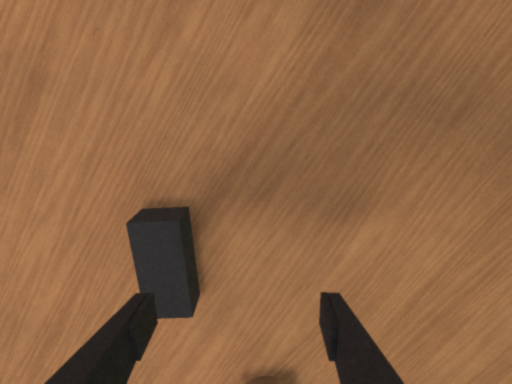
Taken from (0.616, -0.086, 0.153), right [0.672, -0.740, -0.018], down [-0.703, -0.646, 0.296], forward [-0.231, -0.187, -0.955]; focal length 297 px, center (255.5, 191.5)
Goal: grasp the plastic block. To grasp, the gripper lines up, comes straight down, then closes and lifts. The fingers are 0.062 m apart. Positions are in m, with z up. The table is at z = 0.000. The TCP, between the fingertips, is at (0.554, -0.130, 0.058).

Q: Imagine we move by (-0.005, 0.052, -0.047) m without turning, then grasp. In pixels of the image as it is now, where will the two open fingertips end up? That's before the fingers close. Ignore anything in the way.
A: (98, 192) and (221, 190)

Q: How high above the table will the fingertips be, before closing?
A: 0.011 m

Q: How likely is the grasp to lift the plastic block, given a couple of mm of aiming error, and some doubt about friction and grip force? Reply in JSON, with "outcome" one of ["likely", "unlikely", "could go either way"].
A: {"outcome": "unlikely"}
